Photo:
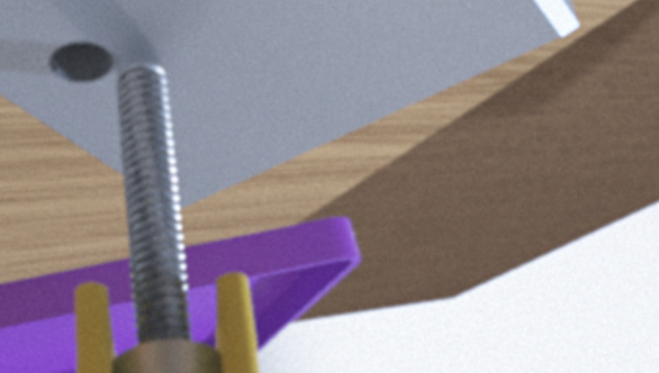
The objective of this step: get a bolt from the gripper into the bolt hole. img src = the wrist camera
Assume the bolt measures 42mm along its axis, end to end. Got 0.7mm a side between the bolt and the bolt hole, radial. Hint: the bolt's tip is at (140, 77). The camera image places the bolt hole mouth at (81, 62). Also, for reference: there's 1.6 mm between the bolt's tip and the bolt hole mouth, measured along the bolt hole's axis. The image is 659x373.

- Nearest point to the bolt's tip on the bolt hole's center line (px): (81, 74)
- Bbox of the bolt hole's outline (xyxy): [49, 41, 113, 82]
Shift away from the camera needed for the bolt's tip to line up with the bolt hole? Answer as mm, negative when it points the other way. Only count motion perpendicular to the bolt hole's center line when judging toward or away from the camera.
-1
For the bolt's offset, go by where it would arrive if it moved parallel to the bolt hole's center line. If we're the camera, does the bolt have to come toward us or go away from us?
toward us
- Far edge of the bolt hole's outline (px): (83, 82)
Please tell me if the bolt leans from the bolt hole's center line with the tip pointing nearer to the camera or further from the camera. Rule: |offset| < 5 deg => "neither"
neither
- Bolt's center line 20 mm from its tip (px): (153, 225)
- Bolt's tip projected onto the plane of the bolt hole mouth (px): (139, 66)
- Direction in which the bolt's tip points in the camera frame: [-0.09, -0.89, 0.45]
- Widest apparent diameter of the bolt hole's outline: 64 px
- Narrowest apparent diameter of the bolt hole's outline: 41 px
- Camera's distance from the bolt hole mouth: 14.0 cm
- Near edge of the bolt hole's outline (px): (79, 41)
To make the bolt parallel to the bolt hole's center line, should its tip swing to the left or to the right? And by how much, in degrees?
Right, 1 deg
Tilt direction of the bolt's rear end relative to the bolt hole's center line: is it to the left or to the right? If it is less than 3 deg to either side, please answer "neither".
neither
